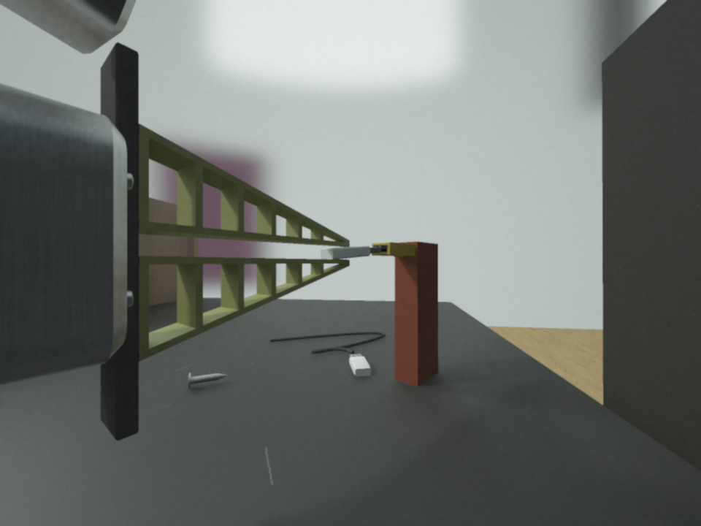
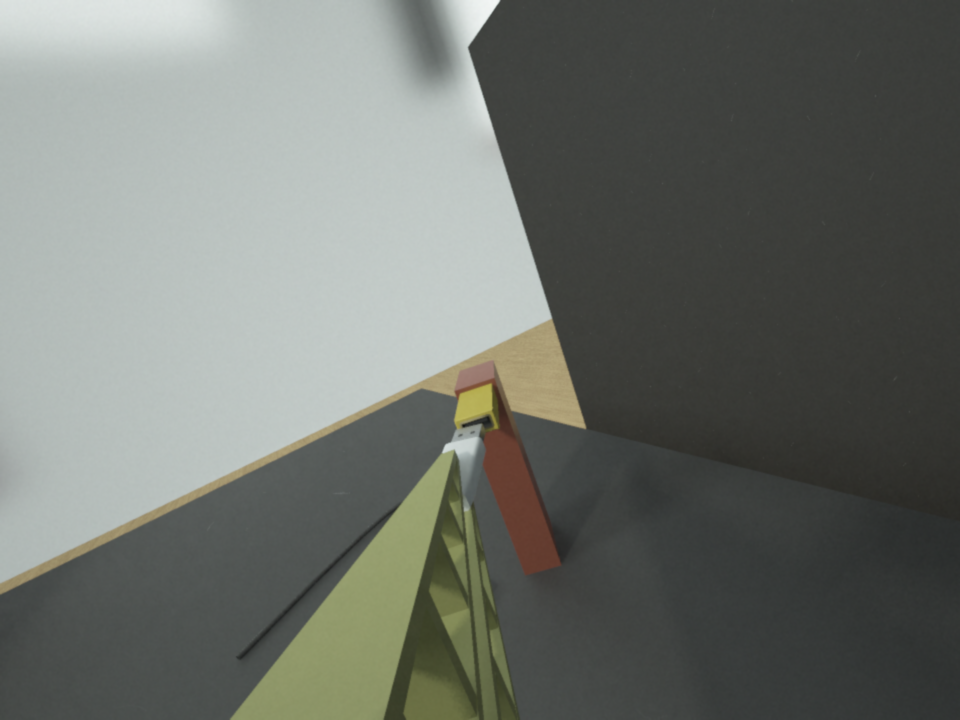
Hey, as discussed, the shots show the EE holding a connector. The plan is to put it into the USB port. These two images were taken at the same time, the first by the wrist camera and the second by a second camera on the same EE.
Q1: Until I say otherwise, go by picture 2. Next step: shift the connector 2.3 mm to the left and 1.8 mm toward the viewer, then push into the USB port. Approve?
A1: Not yet. That move goes the wrong way. Tilt the connector's rear end 7 deg to the right and 9 deg toward the viewer, pivoting on its tip. Move the connector 2.3 mm to the right and 1.8 mm toward the viewer. Then slide it straight in.
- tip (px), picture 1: x=375, y=249
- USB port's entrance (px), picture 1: x=380, y=248
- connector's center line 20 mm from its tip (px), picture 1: x=354, y=251
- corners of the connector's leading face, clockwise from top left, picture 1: x=369, y=247, x=381, y=246, x=381, y=252, x=370, y=253
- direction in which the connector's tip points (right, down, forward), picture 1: [0.77, -0.09, 0.63]
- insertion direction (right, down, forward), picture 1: [0.66, 0.00, 0.75]
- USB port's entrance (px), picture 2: x=476, y=425
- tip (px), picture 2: x=470, y=431
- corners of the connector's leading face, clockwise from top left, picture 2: x=455, y=429, x=482, y=423, x=486, y=432, x=459, y=438
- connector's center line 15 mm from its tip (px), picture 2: x=464, y=452
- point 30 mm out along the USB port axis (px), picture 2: x=474, y=459
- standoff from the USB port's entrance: 2.5 mm
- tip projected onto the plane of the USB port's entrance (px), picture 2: x=471, y=428
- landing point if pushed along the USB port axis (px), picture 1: x=377, y=250
